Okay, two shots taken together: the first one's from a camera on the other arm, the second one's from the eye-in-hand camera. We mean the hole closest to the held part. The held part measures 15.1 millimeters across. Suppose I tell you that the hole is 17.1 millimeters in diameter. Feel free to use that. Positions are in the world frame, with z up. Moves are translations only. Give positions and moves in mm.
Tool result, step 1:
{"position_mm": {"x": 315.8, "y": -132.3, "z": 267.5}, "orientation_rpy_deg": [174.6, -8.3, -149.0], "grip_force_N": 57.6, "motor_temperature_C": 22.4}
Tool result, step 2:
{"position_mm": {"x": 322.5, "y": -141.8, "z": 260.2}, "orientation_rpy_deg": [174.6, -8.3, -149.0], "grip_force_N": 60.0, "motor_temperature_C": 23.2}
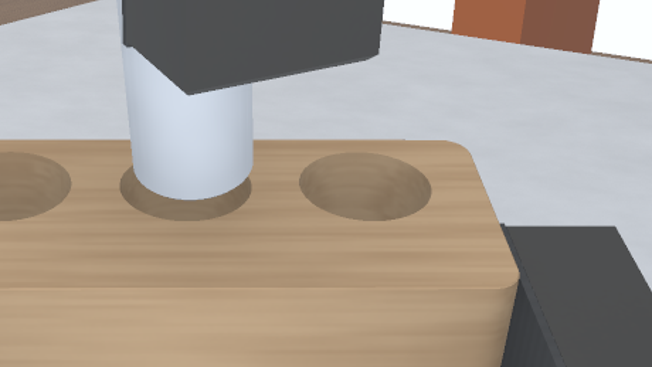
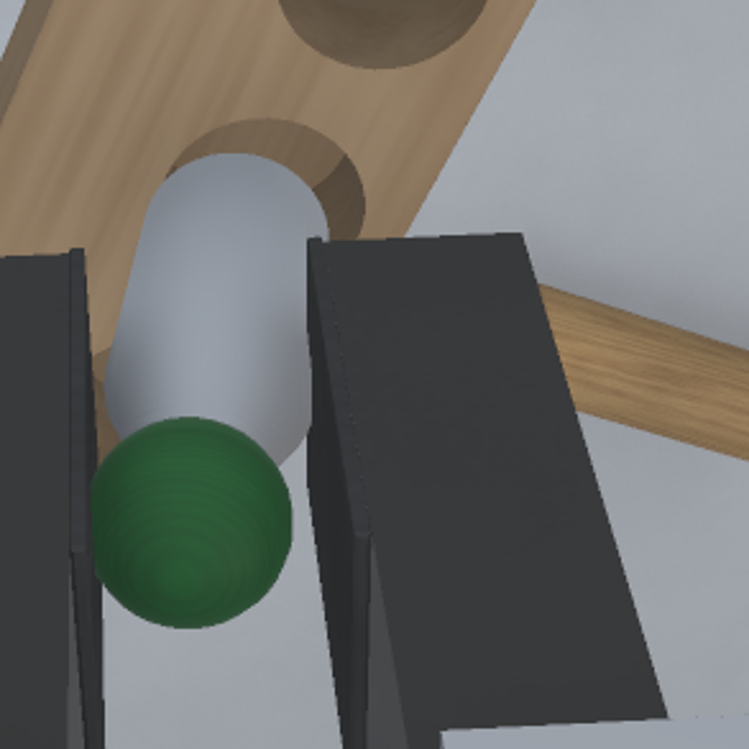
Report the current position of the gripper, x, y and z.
{"x": 322.5, "y": -141.8, "z": 260.2}
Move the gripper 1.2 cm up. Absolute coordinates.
{"x": 322.5, "y": -141.8, "z": 272.2}
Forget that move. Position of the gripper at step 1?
{"x": 315.8, "y": -132.3, "z": 267.5}
